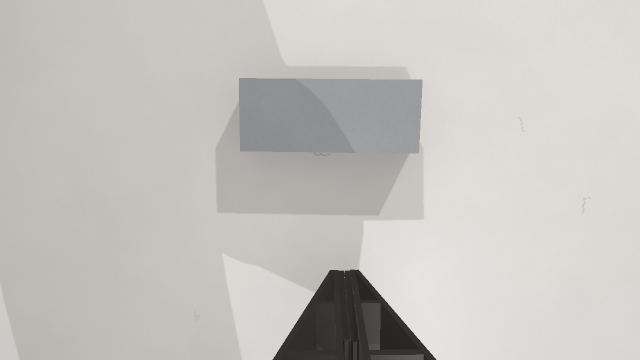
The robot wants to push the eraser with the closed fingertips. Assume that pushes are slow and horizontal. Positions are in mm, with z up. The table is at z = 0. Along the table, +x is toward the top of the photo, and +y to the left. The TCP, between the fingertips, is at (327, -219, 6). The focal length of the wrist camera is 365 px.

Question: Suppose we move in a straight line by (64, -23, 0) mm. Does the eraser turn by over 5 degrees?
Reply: Yes.
